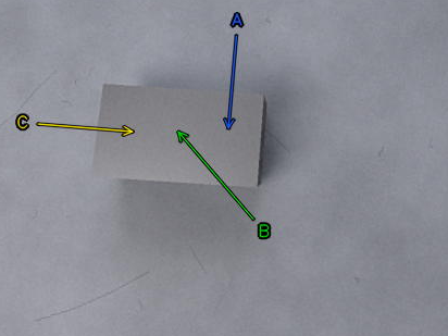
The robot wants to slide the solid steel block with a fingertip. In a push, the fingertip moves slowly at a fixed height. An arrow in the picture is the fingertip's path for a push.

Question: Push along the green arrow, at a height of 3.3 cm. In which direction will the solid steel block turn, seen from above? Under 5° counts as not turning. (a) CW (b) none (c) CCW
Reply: c
